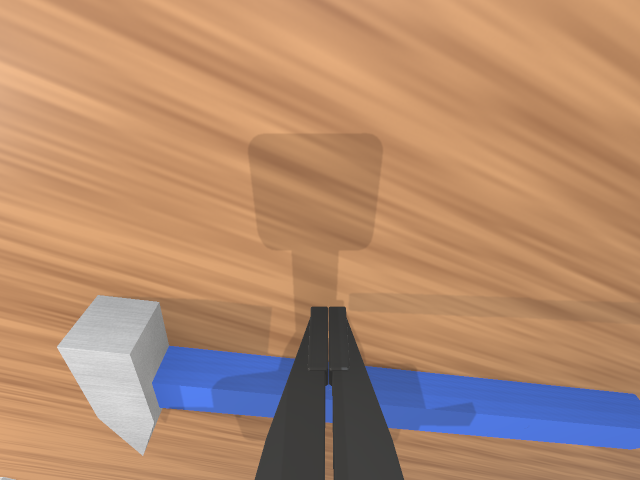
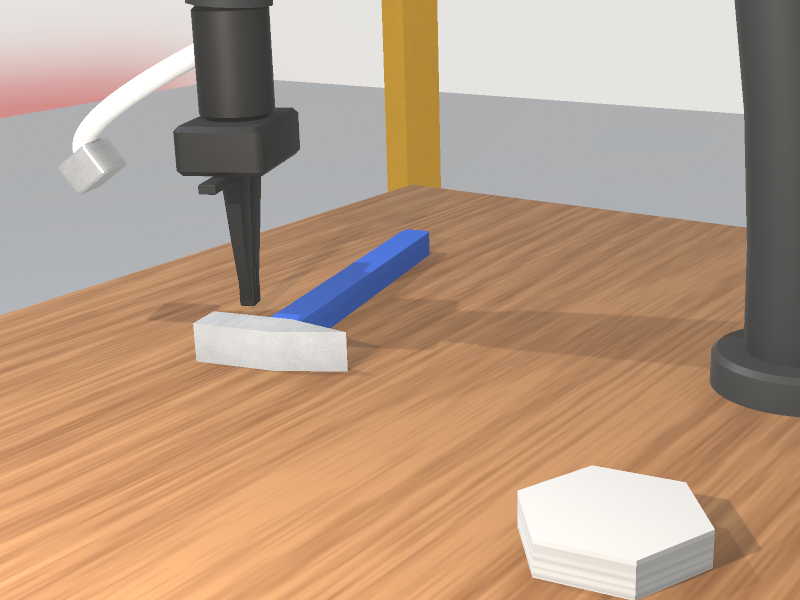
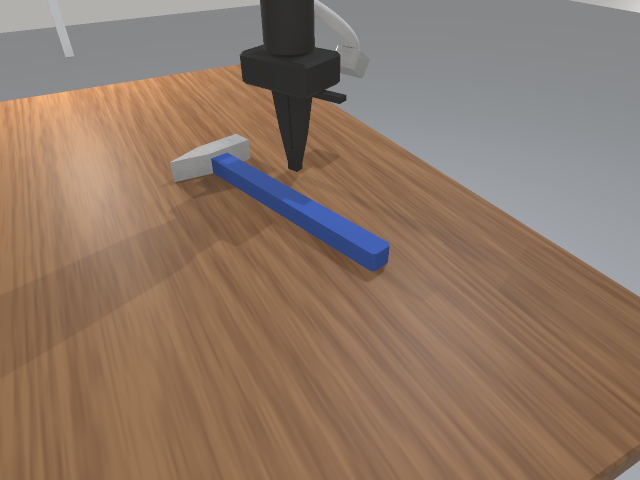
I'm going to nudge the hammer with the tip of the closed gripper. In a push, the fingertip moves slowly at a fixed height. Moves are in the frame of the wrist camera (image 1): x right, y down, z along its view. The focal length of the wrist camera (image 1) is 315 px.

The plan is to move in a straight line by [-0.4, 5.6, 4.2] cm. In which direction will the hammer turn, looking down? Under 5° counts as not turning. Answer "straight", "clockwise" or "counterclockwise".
clockwise

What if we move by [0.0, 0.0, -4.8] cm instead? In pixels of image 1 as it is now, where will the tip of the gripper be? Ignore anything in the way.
[334, 364]
